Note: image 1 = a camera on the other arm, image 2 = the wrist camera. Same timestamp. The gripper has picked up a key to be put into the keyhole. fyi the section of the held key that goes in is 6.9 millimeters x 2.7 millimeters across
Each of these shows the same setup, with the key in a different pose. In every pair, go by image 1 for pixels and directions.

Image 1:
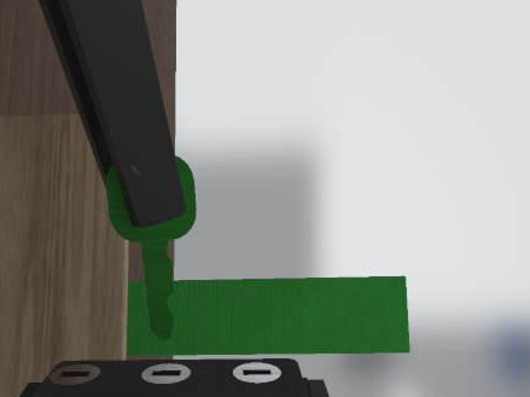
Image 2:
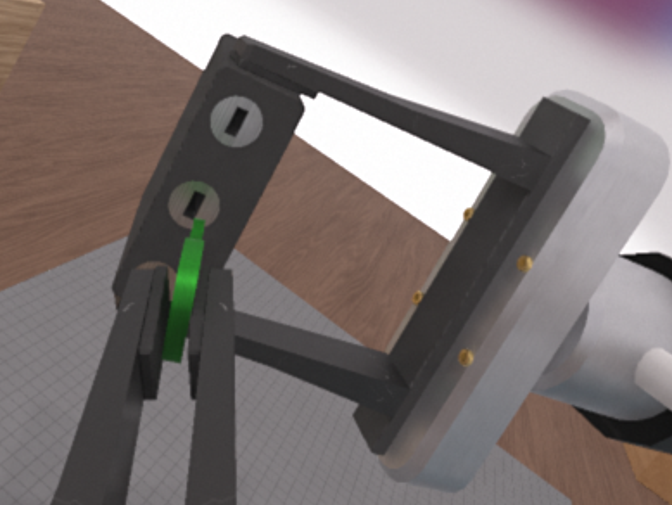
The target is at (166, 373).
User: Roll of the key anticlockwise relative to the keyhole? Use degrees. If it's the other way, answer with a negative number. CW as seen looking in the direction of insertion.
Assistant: 16
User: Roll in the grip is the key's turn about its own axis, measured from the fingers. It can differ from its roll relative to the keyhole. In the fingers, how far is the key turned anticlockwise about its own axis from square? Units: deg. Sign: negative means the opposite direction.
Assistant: -12

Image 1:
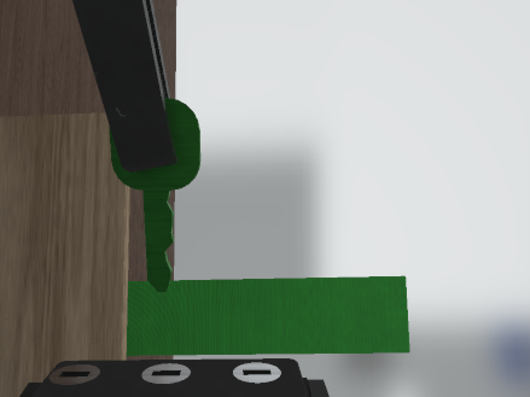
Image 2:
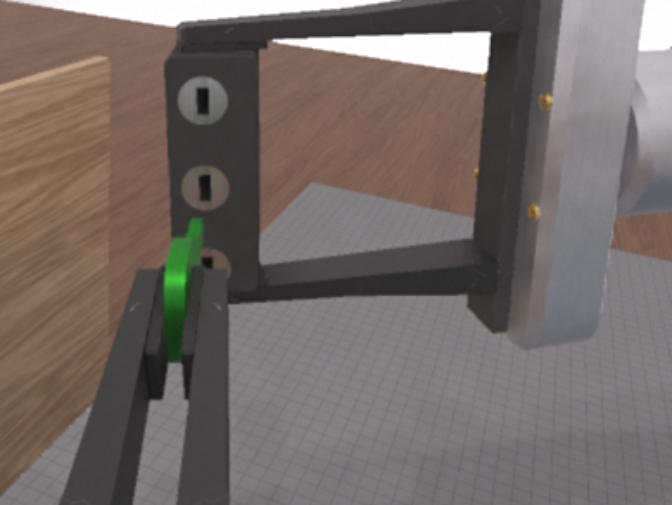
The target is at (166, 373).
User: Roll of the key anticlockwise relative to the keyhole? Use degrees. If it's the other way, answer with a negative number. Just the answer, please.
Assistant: 0
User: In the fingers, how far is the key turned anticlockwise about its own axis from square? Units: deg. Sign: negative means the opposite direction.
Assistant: 0

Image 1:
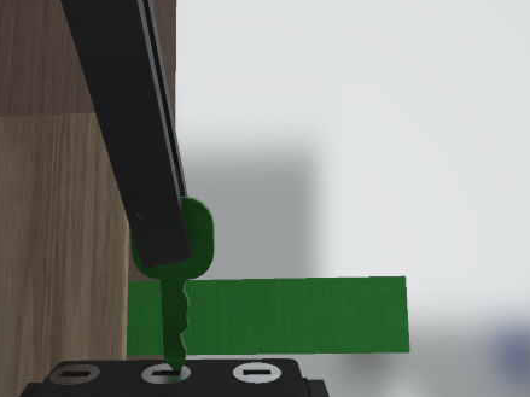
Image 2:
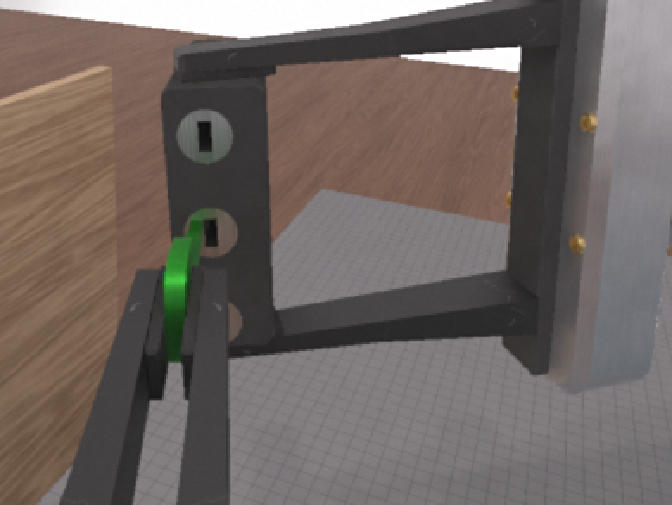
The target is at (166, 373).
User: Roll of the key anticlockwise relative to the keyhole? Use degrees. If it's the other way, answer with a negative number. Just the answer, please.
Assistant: -2
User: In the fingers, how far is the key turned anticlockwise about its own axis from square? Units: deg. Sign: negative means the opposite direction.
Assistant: 0

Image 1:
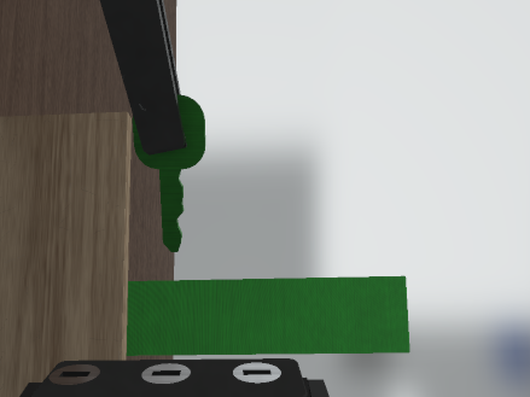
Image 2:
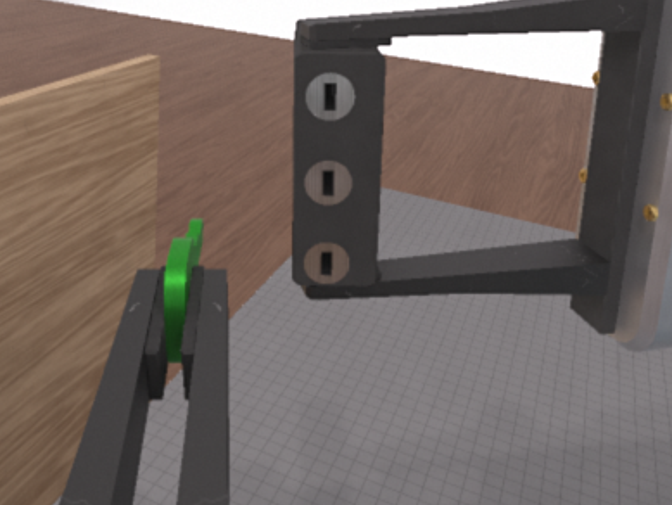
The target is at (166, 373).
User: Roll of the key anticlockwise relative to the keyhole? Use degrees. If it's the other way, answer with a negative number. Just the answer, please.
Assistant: 0
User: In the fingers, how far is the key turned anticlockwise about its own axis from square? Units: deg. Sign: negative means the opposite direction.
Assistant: 0

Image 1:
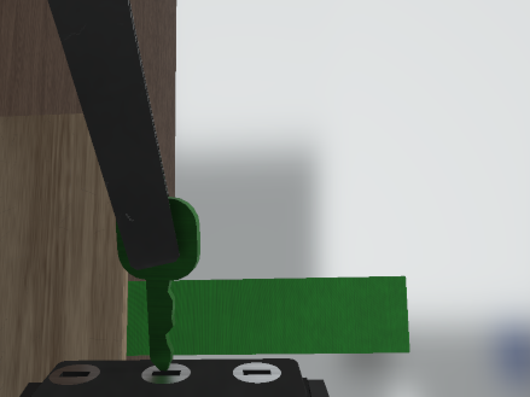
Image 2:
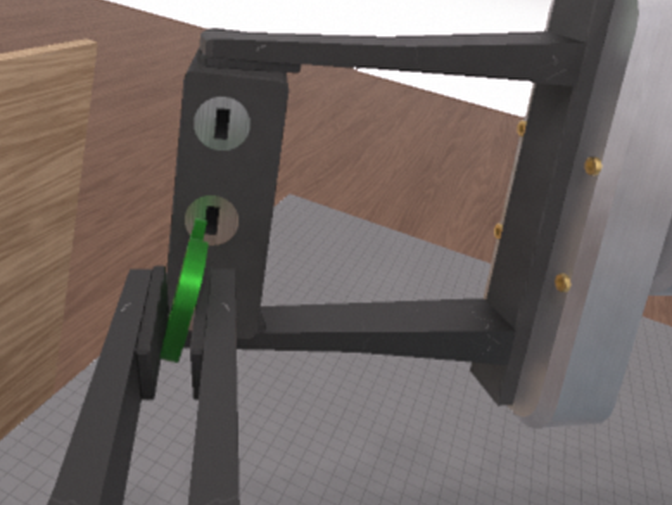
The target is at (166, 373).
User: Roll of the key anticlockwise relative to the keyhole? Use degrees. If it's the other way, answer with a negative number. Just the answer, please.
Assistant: -9
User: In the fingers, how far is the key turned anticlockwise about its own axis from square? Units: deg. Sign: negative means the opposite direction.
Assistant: -16
